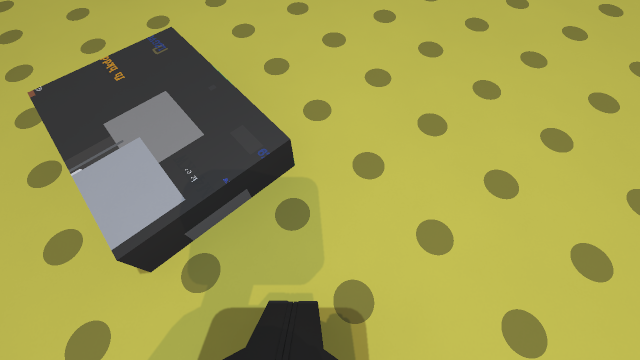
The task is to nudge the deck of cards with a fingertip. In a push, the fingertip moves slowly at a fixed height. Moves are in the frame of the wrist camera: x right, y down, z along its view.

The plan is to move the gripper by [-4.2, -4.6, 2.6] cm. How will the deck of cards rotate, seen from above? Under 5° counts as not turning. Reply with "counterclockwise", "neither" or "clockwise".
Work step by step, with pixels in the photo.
The push goes from [293, 322] to [198, 181].
In the photo, it goes mostly up.
The center of mass is at [162, 129]. Projected to the push's height, it's at [167, 135].
The push's line passes through the center of mass.
Pushing up, through the center of mass, slides it with almost no turn.
Answer: neither
